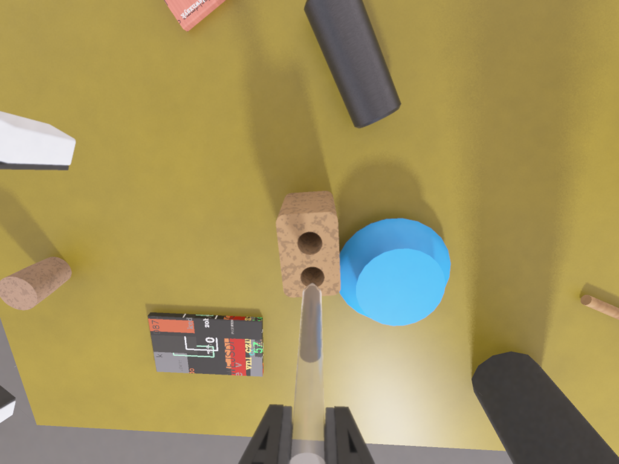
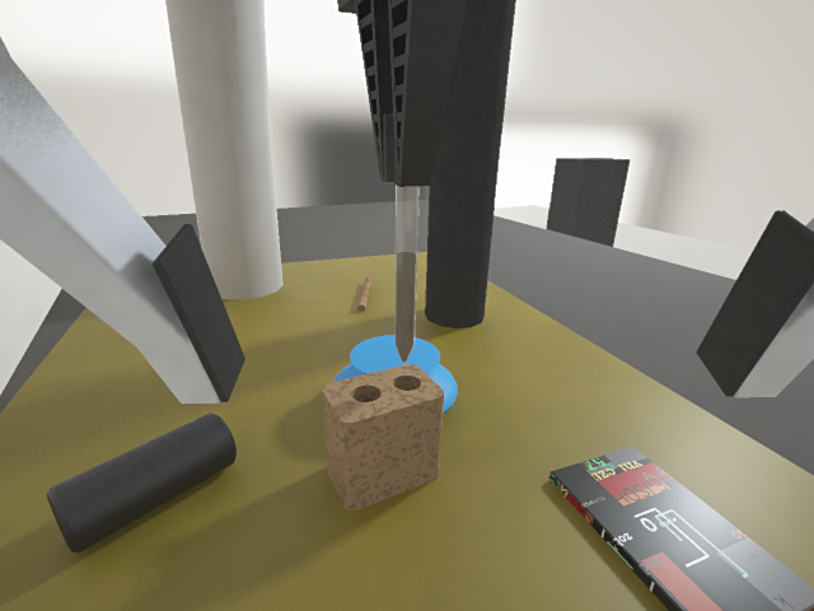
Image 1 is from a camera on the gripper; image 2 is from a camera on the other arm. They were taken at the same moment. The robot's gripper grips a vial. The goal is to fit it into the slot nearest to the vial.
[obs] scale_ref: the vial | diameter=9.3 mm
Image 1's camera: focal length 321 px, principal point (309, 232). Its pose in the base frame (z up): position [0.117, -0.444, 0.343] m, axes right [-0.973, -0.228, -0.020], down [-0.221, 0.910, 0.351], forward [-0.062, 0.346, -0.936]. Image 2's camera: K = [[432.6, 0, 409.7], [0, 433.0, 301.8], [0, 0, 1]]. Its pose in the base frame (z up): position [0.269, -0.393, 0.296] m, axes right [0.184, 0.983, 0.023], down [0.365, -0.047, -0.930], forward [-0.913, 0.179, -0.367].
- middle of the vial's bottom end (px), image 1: (312, 285)
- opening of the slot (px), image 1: (312, 277)
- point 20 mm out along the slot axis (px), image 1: (312, 297)
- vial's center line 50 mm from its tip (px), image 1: (310, 353)
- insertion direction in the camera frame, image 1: [0.02, -0.35, 0.94]
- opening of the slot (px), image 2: (407, 382)
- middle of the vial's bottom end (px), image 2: (404, 361)
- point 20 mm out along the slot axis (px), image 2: (407, 344)
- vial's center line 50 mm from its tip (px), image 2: (406, 255)
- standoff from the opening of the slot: 11 mm
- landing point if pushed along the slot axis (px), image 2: (403, 383)
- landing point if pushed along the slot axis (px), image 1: (312, 274)
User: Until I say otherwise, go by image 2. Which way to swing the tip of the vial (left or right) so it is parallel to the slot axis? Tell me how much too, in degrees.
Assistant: 0°
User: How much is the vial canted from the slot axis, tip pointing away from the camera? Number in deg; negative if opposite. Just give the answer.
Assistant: 0
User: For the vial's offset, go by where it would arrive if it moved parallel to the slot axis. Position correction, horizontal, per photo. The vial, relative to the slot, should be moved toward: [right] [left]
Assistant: Right
